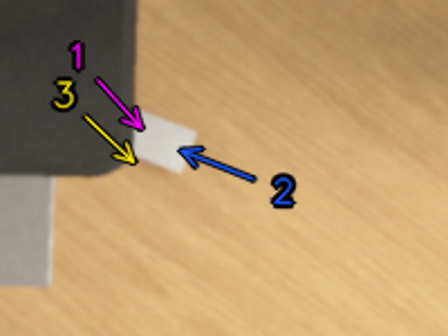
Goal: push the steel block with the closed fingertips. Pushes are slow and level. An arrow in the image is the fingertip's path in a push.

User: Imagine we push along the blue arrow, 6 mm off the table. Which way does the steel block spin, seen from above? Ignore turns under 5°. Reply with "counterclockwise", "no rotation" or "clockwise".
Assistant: no rotation
